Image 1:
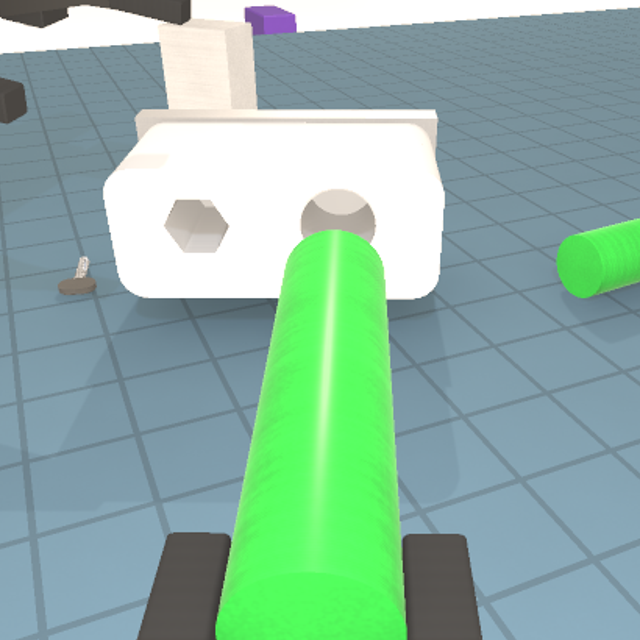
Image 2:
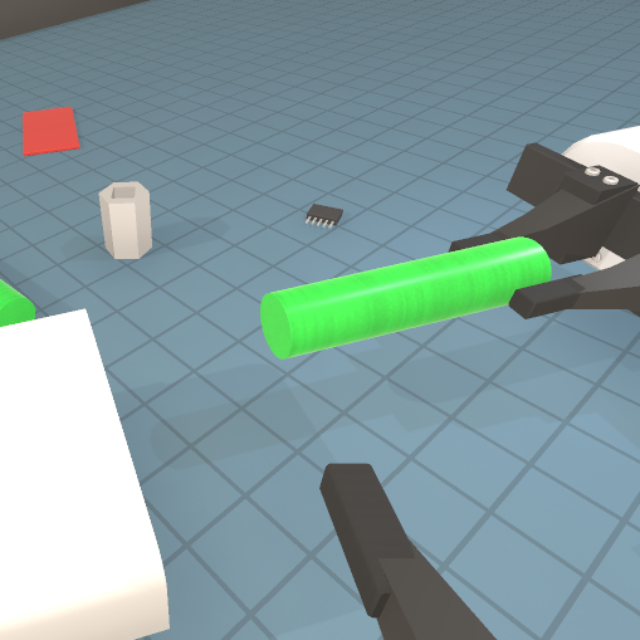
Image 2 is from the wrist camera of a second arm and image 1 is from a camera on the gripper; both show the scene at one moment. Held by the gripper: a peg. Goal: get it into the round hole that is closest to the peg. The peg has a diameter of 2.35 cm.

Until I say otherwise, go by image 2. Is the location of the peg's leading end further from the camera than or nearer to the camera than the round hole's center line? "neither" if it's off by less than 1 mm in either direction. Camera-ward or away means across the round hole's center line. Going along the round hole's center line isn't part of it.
nearer
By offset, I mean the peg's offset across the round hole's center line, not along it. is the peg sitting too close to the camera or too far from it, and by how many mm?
too close to the camera, 9.3 mm
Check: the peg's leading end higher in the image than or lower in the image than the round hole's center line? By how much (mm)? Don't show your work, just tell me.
higher, 9.9 mm
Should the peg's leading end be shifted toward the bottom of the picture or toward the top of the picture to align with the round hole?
down
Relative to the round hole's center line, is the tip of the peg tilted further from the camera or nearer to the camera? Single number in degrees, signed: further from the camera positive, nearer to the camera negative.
0.0
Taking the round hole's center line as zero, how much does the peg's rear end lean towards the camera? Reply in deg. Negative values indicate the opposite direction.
0.0
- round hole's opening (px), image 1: (337, 226)
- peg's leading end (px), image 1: (334, 277)
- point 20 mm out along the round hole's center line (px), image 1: (336, 254)
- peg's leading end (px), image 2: (274, 326)
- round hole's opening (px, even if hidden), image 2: (106, 395)
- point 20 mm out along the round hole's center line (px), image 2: (161, 382)
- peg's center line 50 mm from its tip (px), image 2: (404, 296)
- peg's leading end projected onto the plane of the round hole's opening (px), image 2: (101, 366)
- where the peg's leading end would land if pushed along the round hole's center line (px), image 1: (340, 185)
